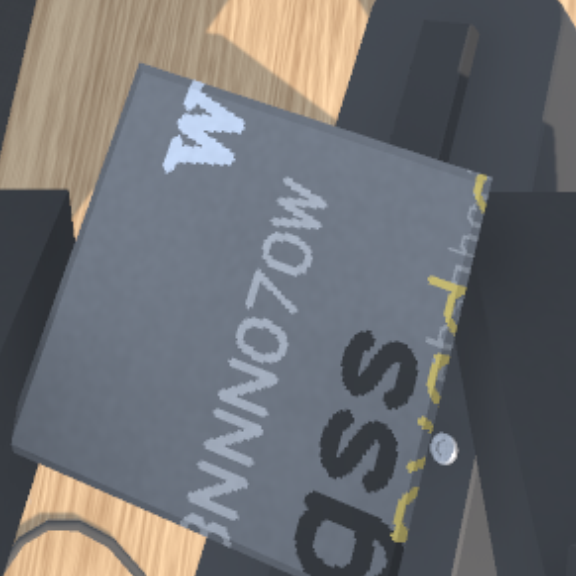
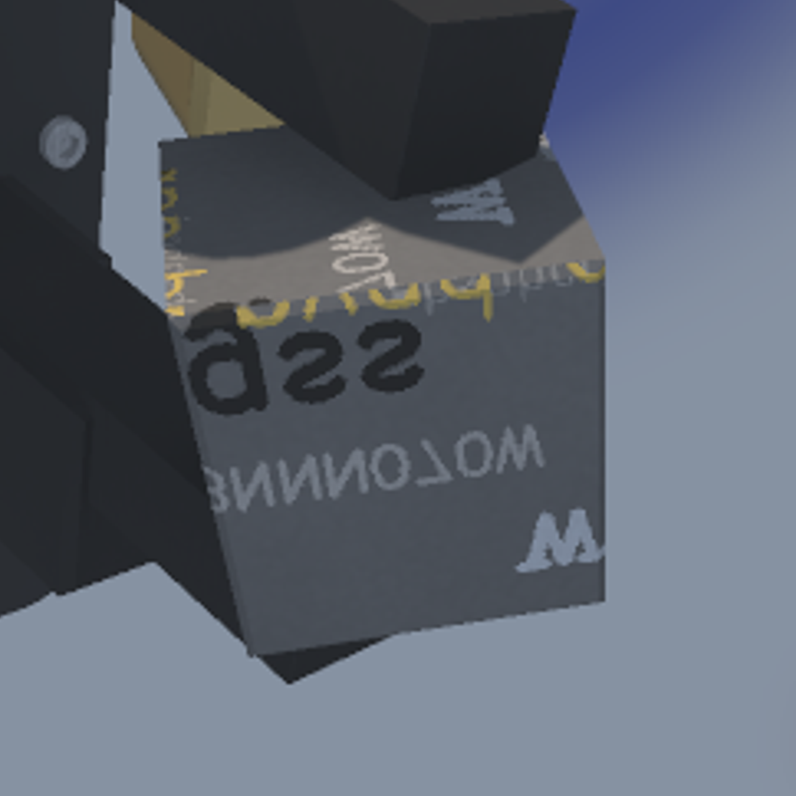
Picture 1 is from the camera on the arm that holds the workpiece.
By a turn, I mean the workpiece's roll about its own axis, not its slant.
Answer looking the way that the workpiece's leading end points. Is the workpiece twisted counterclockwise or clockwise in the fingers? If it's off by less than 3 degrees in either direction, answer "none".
Clockwise

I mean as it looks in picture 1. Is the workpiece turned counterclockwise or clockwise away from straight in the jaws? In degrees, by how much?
18 degrees clockwise

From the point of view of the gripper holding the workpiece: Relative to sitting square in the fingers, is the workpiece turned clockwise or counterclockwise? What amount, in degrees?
18 degrees clockwise
